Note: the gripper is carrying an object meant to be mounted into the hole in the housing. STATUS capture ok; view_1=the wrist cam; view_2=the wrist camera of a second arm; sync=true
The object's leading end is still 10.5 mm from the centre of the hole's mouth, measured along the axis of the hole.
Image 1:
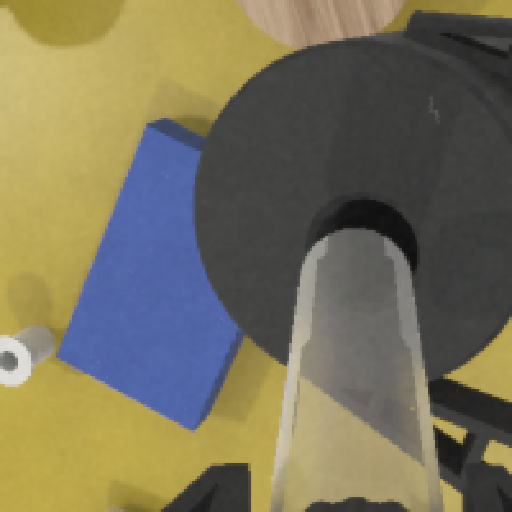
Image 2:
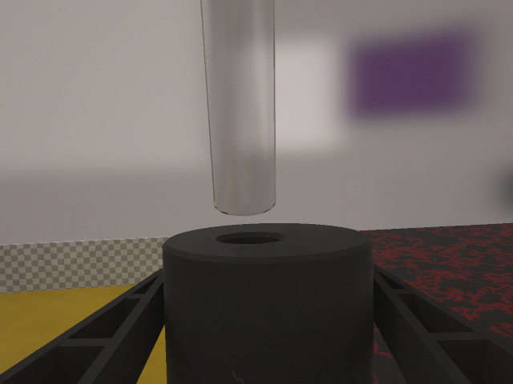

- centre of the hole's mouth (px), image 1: (364, 253)
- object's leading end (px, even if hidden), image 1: (355, 279)
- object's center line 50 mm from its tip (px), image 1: (356, 408)
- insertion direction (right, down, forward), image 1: [0.28, -0.21, 0.94]
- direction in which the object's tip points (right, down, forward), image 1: [0.01, -0.30, 0.95]
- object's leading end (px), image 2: (244, 205)
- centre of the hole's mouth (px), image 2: (251, 237)
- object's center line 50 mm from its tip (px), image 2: (238, 31)
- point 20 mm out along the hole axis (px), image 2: (249, 175)
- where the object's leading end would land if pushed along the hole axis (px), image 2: (245, 238)
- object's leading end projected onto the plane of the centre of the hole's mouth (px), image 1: (370, 265)
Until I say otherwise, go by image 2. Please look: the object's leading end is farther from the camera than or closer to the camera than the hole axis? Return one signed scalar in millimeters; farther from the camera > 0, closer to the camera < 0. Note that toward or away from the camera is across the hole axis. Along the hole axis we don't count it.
-1.9
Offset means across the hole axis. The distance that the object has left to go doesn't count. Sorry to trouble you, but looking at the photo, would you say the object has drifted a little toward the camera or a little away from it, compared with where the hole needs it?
toward
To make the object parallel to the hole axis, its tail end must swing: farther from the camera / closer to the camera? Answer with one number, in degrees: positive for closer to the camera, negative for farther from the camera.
-16
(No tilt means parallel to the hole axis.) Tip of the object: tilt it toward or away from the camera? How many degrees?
Toward, 16°
